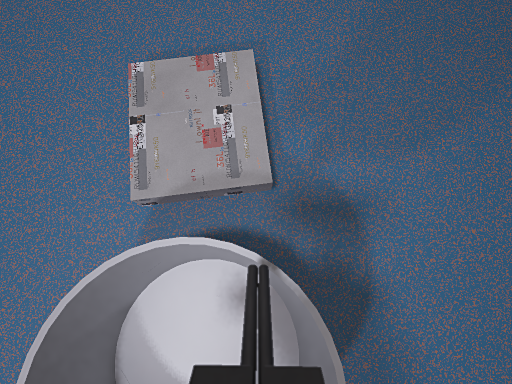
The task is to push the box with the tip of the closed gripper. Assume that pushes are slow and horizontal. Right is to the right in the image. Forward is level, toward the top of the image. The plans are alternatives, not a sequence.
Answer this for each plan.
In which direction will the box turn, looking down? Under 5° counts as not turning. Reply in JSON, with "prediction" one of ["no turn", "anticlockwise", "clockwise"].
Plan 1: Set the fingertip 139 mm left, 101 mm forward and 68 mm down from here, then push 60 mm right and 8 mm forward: {"prediction": "no turn"}
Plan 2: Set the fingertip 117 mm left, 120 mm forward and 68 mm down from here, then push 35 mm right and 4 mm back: {"prediction": "no turn"}
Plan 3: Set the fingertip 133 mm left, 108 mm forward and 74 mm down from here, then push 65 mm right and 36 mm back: {"prediction": "anticlockwise"}
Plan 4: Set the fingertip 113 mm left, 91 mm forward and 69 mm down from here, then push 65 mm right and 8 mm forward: {"prediction": "anticlockwise"}
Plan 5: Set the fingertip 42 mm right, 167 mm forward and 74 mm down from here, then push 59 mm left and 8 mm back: {"prediction": "anticlockwise"}
